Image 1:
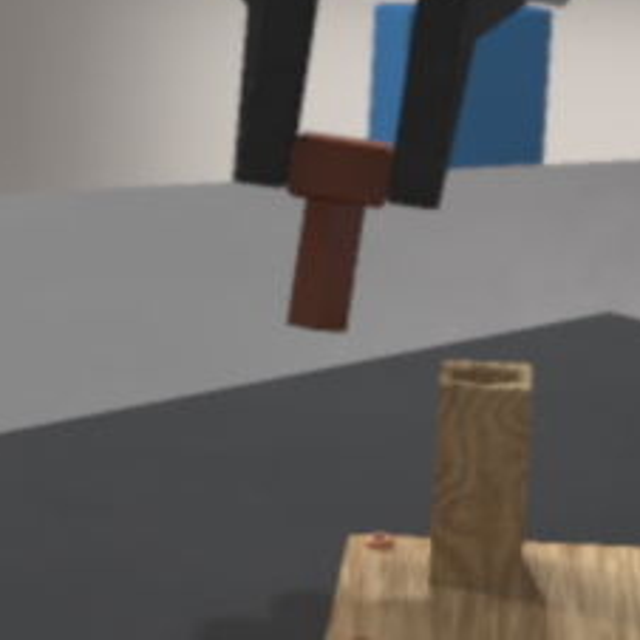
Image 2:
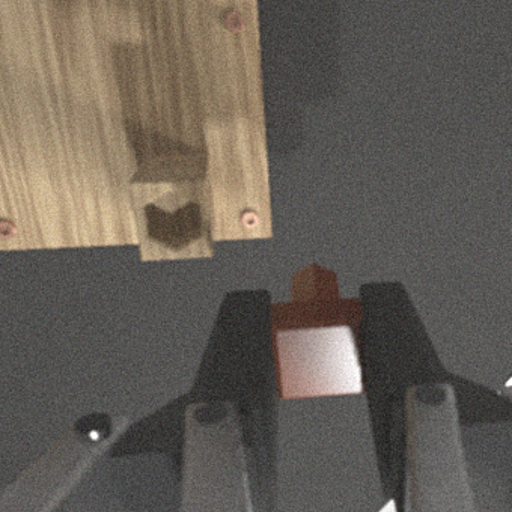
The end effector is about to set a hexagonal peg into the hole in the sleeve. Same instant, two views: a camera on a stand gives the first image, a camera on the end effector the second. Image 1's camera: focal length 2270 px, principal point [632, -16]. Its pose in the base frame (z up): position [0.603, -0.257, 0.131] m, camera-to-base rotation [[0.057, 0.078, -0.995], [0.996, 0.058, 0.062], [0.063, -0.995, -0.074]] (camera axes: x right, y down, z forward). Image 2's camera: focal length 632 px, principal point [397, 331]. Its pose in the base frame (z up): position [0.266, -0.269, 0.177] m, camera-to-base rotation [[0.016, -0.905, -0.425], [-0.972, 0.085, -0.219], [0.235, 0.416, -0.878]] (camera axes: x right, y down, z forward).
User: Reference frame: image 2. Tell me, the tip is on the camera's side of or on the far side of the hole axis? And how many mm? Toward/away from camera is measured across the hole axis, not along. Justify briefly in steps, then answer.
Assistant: Image 2: tip at [314, 285], hole at [172, 221]
Image 1: tip at [317, 326], hole at [486, 374]
Let g be the gap along the axis, d the offset away from image 2's camera, and s the offset to the right in image 2
s ≈ 29.8 mm
In image 2 it looks 4.2 mm out along the axis: 0.27 g + 0.89 d - 0.36 s = 4.2
In image 1 it looks 6.8 mm out along the axis: 0.97 g + 0.25 d = 6.8
Solving: g = 2.9 mm, d = 15.9 mm
=> 15.9 mm to the far side
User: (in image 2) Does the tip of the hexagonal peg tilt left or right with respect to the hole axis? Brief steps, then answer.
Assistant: Tip at [314, 285]
30 mm back along its center line: [319, 355]
If it were straight, that would be at [333, 341]
The difference has a component of 14.1 px left
At about 5.21 px/mm, that's 14.1 / 5.21 = 2.7 mm
Its back end leans asin(2.7 / 30) = 5° that way, so its tip points right
=> Right
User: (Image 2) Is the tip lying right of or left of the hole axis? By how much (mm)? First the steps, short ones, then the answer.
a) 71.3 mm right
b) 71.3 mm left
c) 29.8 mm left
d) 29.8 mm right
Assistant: Tip at [314, 285], hole at [172, 221]
Gap along the axis ≈ 3.0 mm
Pushed straight in, it lands at [313, 281]
Its miss has a component of 135.2 px right
Scale that way ≈ 4.53 px/mm
Offset = 135.2 / 4.53 = 29.8 mm
=> d
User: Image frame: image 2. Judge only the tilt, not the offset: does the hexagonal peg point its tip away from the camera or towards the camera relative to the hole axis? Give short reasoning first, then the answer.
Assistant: Tip at [314, 285]
30 mm back along its center line: [319, 355]
If it were straight, that would be at [333, 341]
The difference has a component of 13.0 px away from the camera
At about 4.67 px/mm, that's 13.0 / 4.67 = 2.8 mm
Its back end leans asin(2.8 / 30) = 5° that way, so its tip points towards the camera
=> Towards
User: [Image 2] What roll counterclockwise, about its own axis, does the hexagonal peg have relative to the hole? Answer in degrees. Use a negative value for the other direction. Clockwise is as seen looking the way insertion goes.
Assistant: +2
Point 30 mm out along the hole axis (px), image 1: [497, 197]
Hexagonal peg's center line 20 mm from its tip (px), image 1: [334, 212]
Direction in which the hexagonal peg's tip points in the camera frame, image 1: [-0.15, 0.99, -0.02]
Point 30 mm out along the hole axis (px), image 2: [159, 266]
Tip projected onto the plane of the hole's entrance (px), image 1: [316, 343]
